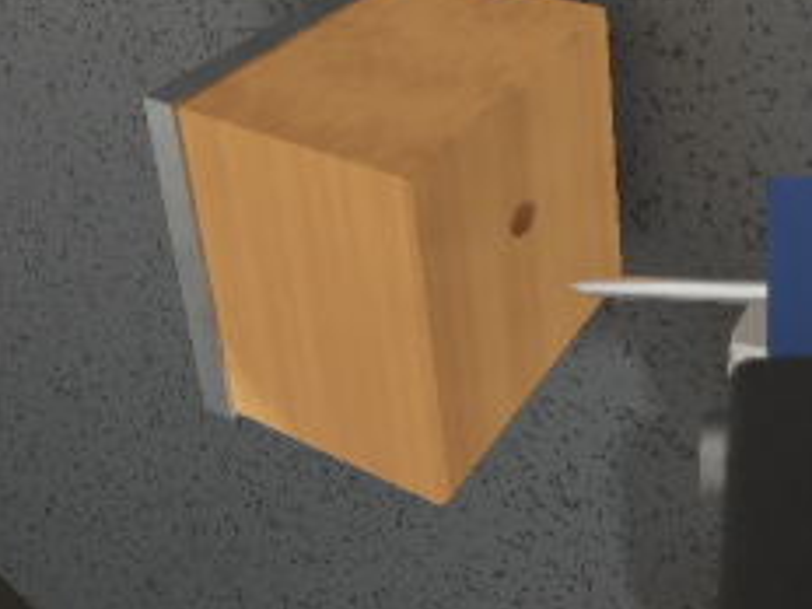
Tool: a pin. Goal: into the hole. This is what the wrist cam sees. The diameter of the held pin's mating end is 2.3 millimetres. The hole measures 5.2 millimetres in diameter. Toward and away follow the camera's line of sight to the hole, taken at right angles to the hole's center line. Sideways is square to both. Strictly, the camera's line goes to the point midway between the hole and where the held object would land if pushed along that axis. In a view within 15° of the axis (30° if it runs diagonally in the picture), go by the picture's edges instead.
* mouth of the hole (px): (523, 218)
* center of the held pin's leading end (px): (569, 285)
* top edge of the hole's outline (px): (531, 198)
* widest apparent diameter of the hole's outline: 43 px
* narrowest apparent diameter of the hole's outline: 19 px
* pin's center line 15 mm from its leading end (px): (673, 288)
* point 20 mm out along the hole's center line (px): (649, 258)
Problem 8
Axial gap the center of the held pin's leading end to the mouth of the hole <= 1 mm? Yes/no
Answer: no
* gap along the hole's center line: 16.2 mm
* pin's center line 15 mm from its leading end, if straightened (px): (680, 323)
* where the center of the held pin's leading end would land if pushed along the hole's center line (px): (462, 249)
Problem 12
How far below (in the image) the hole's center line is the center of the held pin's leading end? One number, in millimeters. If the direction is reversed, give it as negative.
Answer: +5.6
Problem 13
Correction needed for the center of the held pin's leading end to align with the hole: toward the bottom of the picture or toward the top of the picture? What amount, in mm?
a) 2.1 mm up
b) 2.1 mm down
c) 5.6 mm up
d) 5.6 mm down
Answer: c
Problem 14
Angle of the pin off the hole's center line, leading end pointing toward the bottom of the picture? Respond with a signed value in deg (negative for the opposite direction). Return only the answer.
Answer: +12
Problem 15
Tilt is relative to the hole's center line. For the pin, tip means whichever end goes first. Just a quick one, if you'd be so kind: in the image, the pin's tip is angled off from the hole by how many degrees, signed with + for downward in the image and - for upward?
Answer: +12°
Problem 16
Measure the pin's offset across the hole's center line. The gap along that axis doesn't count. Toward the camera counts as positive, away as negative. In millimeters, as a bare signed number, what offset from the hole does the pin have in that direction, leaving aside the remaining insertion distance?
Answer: 11.4
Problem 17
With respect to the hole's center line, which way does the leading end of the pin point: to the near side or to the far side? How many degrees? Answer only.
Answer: 13° to the far side
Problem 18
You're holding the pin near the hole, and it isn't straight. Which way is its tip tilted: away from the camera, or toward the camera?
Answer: away
